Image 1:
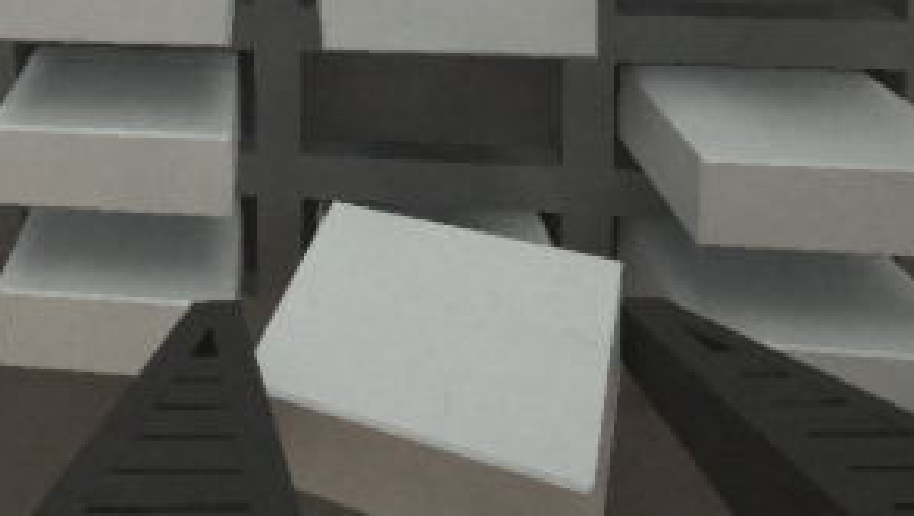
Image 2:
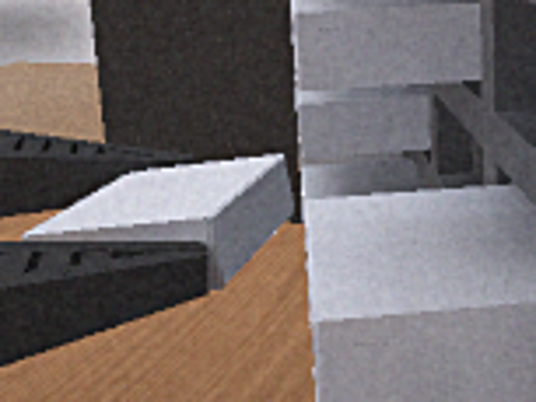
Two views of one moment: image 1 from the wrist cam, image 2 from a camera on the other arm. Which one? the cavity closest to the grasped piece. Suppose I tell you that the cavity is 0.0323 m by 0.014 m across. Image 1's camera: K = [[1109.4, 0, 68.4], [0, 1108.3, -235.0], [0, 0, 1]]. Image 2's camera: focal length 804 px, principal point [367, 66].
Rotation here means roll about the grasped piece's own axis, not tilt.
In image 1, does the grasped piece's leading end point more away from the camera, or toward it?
Away
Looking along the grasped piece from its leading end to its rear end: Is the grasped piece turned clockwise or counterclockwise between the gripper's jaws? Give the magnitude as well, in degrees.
5° clockwise
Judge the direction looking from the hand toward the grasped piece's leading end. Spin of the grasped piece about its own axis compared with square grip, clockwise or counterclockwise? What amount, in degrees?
5° counterclockwise
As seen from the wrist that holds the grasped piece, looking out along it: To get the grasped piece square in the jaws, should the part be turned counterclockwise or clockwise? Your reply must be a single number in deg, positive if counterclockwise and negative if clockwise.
-5
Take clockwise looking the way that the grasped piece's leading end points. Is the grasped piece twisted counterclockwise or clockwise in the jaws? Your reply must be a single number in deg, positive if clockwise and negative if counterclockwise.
-5
